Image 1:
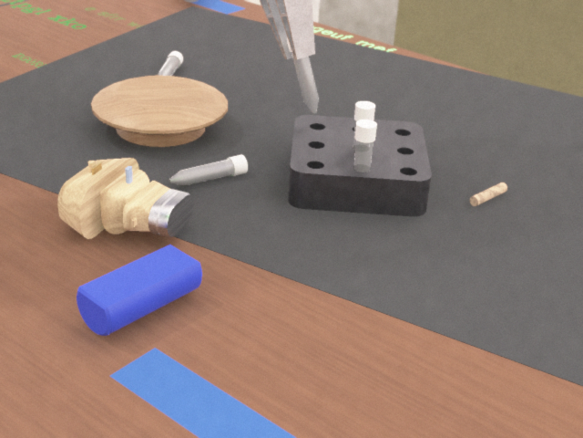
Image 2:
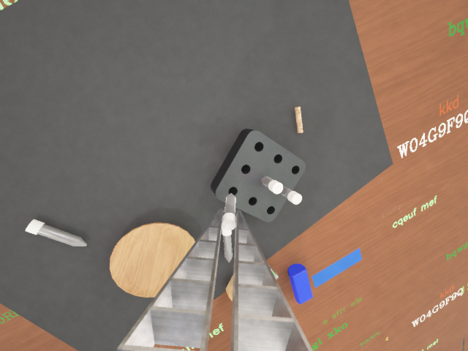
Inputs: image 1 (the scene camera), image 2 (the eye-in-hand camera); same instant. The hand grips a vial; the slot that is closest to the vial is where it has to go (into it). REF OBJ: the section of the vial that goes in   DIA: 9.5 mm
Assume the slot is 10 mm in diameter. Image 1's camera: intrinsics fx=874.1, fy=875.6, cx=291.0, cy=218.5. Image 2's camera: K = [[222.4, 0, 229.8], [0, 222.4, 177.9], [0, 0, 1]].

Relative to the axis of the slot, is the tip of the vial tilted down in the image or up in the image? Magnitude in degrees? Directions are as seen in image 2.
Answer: Up, 9 deg
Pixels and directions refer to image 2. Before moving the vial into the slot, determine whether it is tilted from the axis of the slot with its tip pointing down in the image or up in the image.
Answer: Up
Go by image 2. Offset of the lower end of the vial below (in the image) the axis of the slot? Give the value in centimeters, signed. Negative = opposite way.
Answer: 0.0
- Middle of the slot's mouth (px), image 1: (317, 126)
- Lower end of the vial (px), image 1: (314, 113)
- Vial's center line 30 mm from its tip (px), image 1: (302, 65)
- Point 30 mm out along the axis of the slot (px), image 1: (320, 80)
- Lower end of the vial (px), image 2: (231, 194)
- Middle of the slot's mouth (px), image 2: (233, 191)
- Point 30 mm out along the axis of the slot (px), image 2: (243, 202)
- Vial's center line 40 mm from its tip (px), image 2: (229, 218)
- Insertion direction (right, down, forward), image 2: [-0.29, -0.27, 0.92]
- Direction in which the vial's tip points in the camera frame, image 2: [0.04, -0.43, 0.90]
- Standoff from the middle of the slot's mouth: 0.7 cm
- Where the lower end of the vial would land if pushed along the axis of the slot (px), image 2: (229, 192)
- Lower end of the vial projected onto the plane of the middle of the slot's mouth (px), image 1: (313, 124)
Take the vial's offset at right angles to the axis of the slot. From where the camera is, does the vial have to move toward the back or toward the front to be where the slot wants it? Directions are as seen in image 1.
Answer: front
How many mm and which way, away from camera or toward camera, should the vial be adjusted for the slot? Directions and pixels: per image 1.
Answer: 3 mm toward the camera.
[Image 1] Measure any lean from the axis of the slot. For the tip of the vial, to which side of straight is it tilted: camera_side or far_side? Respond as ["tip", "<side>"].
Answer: ["tip", "camera_side"]
